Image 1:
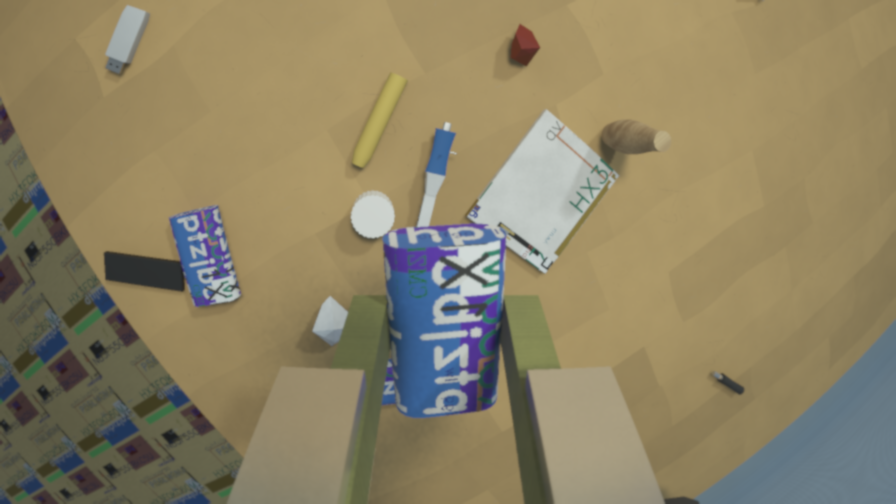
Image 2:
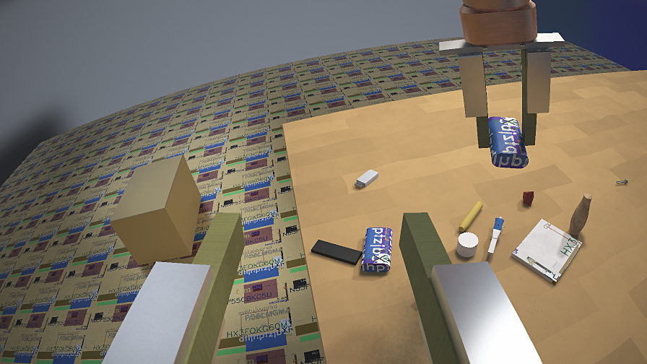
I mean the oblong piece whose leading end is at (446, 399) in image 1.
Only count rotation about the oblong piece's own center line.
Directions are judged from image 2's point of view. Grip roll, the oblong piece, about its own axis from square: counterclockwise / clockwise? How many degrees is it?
Clockwise, 9°
